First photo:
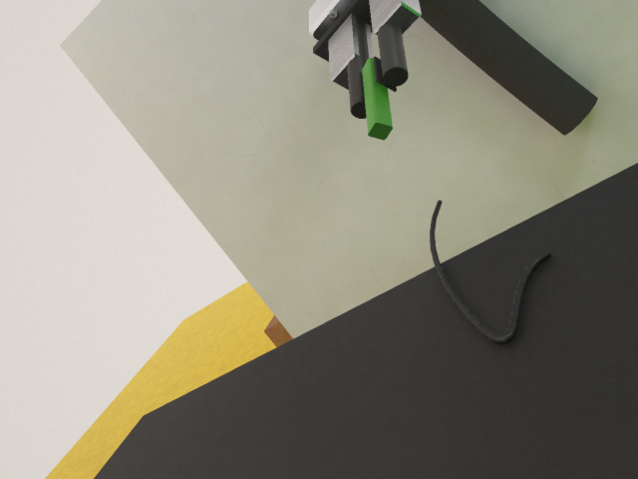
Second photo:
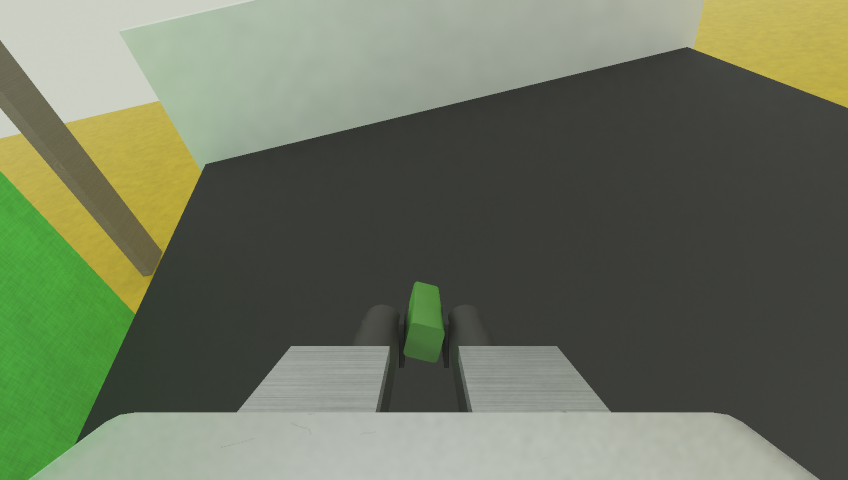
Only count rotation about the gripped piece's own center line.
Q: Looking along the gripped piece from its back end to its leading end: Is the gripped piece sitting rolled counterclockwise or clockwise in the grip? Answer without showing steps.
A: clockwise
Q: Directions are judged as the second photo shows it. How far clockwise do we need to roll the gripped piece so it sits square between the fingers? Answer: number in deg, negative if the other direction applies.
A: -14
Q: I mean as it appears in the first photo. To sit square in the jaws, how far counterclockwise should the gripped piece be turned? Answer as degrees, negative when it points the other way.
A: -14
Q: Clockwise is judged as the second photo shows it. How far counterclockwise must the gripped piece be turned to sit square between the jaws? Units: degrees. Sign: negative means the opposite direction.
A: 14
